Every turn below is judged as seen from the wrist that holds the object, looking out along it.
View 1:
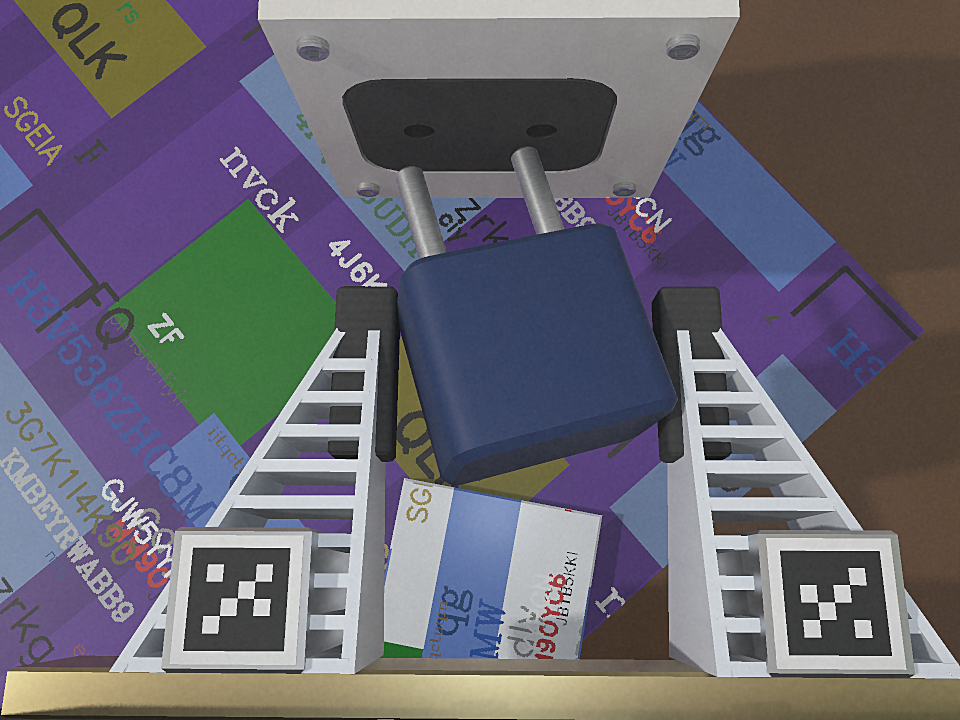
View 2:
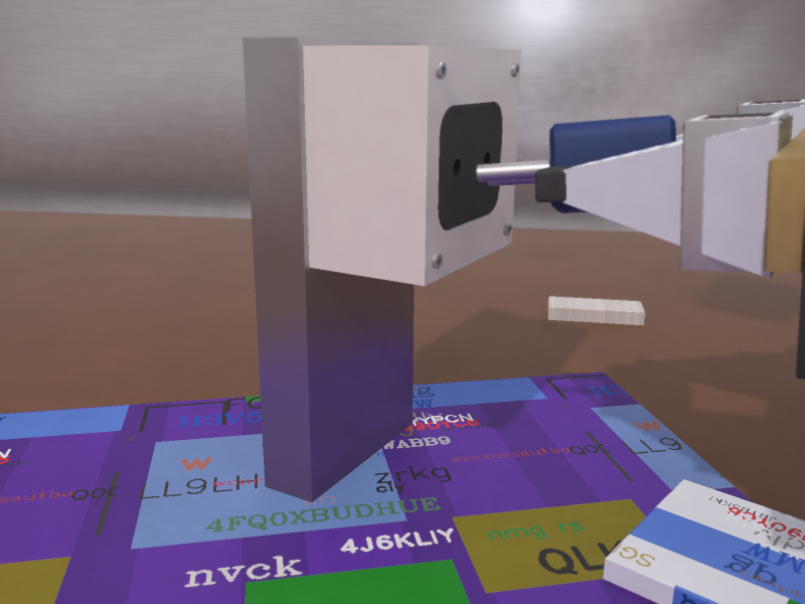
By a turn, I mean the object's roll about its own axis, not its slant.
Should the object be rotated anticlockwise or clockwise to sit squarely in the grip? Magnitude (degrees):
anticlockwise, 10°
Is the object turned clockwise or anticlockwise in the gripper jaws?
clockwise
